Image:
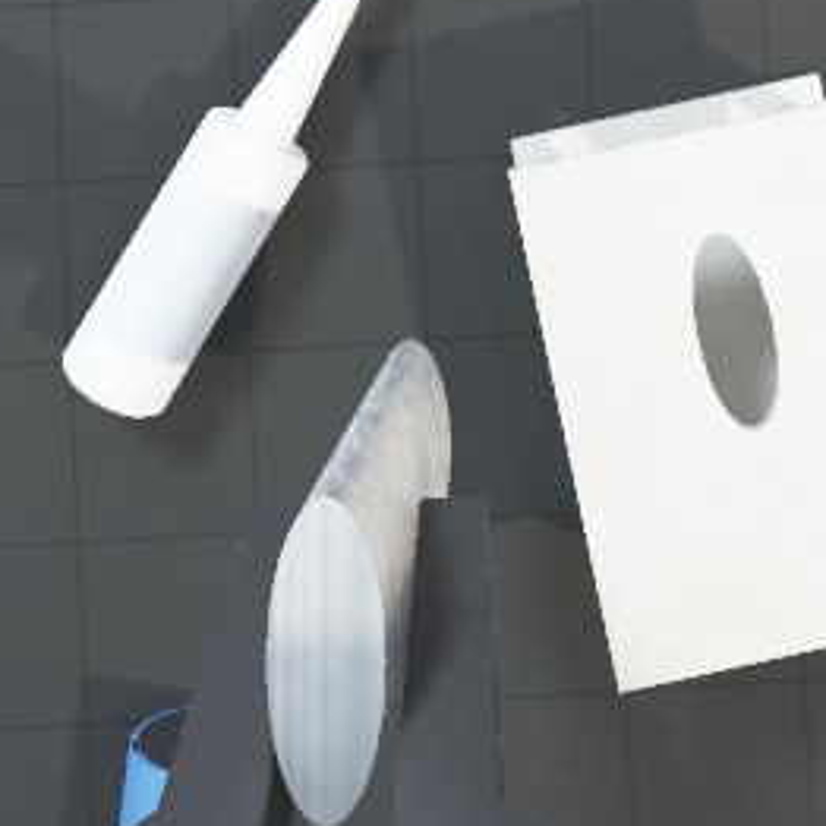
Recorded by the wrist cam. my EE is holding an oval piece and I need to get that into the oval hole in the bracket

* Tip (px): [411, 446]
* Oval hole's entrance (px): [735, 332]
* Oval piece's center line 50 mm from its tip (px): [347, 606]
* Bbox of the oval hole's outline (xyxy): [692, 233, 779, 431]
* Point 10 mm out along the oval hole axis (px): [747, 354]
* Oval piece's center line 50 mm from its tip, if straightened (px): [368, 640]
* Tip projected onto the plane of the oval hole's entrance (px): [415, 426]
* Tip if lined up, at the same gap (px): [744, 348]
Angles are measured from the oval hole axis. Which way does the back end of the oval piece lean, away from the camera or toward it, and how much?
Toward the camera, 3.6 degrees.
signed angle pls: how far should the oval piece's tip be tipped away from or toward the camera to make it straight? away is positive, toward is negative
-3.6°
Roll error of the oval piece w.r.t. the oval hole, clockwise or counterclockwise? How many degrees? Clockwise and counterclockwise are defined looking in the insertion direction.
Clockwise, 11.3°
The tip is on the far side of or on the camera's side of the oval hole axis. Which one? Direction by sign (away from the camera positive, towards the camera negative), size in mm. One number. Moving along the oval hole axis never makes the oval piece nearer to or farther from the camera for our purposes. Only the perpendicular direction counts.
7
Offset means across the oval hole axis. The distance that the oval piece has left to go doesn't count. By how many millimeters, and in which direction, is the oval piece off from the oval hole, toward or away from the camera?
7 mm away from the camera
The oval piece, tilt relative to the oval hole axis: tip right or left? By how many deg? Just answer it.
Right, 1.7°
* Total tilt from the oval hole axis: 4.0°
